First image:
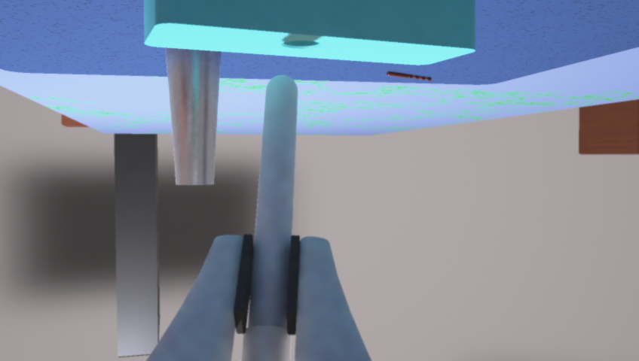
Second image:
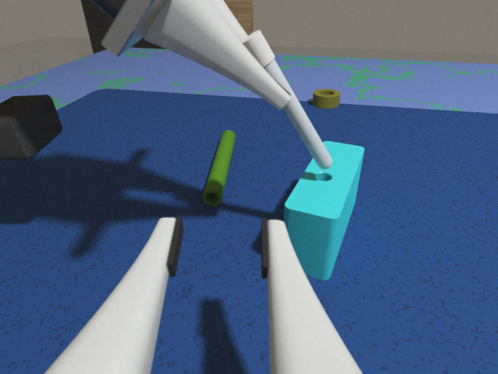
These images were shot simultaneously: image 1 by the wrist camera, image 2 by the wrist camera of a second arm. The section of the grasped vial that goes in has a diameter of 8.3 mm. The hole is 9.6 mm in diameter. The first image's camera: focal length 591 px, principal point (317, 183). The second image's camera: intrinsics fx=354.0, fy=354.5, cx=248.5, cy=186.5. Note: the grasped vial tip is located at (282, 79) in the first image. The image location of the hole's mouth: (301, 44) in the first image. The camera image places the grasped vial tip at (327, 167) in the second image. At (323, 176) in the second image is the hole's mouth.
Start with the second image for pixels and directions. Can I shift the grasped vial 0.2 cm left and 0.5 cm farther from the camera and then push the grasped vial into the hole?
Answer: No. Tilt the grasped vial's back end 31 deg right and 9 deg farther from the camera, pivoting on its tip. Then make that move, and slide it straight in.
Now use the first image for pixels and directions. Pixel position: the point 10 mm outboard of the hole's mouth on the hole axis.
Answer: (301, 83)
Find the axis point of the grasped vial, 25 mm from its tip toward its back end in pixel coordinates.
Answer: (277, 160)
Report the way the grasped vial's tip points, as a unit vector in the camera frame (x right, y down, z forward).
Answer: [0.02, -0.87, 0.49]
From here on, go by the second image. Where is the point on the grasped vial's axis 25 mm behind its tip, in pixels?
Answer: (307, 132)
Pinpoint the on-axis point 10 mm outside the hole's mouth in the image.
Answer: (325, 160)
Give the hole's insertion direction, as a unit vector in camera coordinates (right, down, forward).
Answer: [0.01, 0.84, 0.54]
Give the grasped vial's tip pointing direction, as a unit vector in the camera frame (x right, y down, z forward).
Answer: [0.54, 0.71, 0.46]
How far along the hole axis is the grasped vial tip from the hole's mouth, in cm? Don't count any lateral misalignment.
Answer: 0.9 cm
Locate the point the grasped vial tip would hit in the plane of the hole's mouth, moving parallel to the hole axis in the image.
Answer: (326, 180)
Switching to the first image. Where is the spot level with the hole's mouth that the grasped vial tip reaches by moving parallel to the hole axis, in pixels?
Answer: (282, 45)
